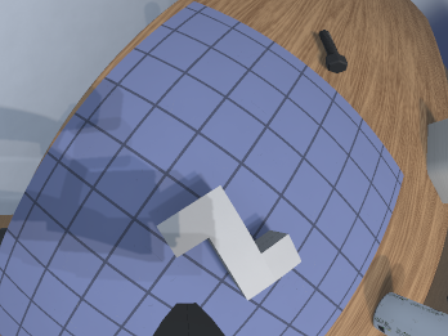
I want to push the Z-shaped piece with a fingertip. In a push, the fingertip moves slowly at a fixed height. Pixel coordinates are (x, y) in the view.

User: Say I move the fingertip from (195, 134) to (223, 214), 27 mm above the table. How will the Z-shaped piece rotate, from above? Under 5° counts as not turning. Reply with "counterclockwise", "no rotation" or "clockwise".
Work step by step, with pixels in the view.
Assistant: In the view, it goes mostly down.
The center of mass is at (230, 242).
The push's line passes through the center of mass.
Pushing down, through the center of mass, slides it with almost no turn.
Answer: no rotation
